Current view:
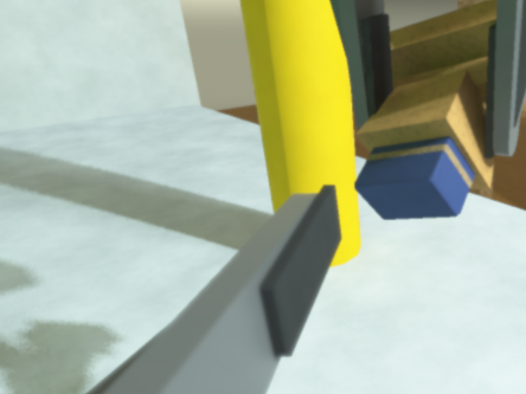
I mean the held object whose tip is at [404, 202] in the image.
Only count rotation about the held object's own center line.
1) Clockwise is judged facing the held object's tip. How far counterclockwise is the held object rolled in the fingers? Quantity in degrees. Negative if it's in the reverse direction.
20
